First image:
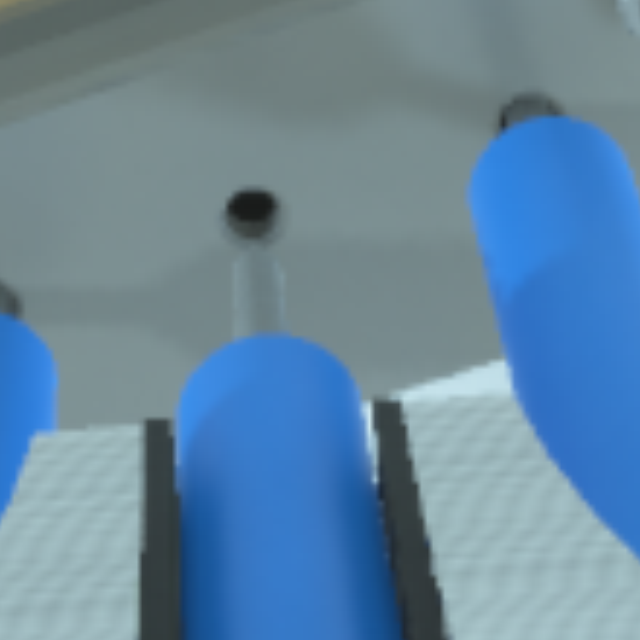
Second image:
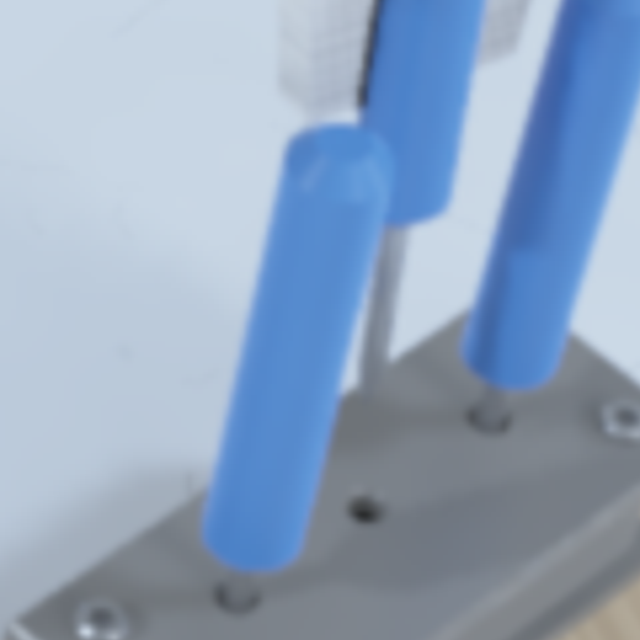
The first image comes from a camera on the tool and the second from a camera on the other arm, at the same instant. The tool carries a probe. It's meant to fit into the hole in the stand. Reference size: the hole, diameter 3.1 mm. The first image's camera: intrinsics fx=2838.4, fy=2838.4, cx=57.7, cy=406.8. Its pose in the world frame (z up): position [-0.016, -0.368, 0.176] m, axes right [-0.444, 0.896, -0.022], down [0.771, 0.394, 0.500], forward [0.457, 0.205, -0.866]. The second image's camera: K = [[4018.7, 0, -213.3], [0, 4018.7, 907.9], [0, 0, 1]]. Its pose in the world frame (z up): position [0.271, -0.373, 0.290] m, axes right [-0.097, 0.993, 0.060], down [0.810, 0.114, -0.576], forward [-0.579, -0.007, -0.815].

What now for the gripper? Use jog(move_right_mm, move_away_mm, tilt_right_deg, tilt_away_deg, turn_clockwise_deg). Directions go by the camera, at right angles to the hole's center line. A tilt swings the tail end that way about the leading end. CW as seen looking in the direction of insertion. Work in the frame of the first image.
jog(0.1, 3.1, 0, 7, 0)
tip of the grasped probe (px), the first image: (253, 246)
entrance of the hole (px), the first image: (252, 217)
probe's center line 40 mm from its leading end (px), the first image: (288, 606)
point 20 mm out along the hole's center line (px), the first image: (268, 399)
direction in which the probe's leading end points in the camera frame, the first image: [0.03, -0.40, 0.92]
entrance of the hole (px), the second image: (365, 505)
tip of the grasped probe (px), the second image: (365, 404)
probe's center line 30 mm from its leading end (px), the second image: (412, 111)
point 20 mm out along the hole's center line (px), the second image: (409, 341)
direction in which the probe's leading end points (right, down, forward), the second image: [-0.01, 0.66, 0.75]
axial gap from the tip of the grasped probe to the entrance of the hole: 9.5 mm
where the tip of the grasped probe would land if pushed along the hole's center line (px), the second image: (345, 481)
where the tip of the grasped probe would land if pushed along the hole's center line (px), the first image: (246, 167)
